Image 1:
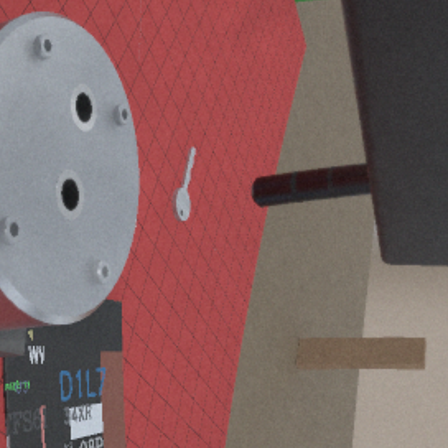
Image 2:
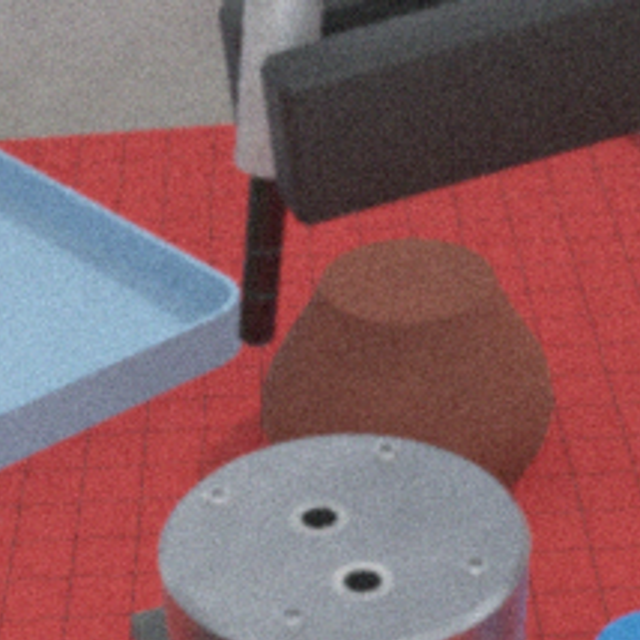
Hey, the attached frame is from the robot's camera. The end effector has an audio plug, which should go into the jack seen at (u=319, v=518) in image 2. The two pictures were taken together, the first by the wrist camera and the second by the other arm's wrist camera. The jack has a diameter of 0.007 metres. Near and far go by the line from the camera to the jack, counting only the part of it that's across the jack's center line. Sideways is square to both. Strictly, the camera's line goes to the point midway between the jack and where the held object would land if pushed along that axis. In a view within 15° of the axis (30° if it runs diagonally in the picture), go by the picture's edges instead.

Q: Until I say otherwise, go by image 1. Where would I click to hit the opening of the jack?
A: (70,194)

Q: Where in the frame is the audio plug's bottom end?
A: (255,192)

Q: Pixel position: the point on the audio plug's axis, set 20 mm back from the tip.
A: (350,180)

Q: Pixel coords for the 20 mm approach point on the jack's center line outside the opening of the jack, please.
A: (154,181)

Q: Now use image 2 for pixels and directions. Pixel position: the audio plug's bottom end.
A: (255,341)

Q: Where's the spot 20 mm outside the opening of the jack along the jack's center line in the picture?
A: (315,424)

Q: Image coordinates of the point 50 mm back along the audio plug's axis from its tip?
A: (281,28)

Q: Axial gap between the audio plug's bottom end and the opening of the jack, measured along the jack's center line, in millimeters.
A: 38 mm

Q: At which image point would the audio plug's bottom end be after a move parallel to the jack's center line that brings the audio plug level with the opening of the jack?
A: (268,528)

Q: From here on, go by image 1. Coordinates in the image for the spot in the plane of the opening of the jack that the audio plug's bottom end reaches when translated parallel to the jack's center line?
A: (92,211)

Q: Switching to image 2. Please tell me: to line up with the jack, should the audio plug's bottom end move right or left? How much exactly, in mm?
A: Right, 9 mm

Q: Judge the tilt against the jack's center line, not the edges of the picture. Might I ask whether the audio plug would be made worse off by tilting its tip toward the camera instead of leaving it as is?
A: Yes

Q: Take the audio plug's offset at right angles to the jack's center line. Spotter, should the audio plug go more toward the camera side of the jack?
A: No

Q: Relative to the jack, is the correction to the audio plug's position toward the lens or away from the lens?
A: Away from the lens
